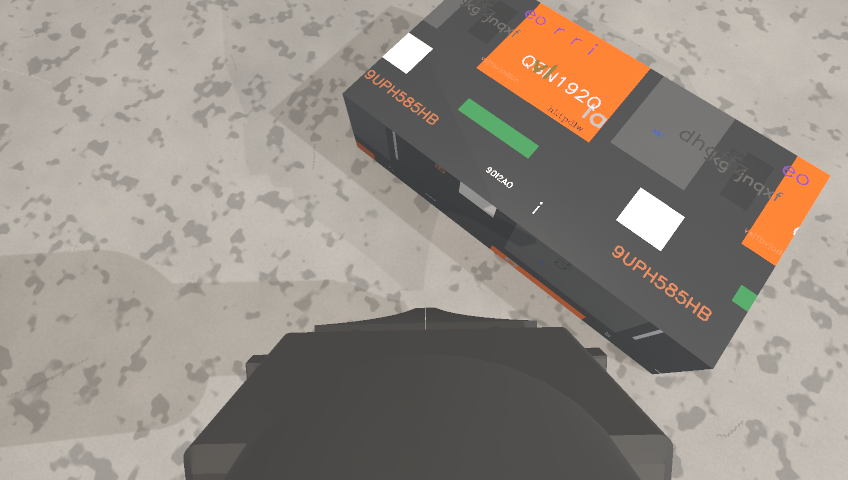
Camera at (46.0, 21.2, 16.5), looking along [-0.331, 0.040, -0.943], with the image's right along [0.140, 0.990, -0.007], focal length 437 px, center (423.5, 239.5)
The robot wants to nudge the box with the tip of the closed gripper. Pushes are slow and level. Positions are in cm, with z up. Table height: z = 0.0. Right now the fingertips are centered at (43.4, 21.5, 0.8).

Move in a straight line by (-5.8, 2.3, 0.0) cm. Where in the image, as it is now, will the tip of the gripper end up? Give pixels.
(461, 165)

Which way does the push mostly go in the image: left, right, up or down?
up

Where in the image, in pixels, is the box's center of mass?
(561, 159)

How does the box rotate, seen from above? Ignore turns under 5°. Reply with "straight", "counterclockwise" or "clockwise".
clockwise
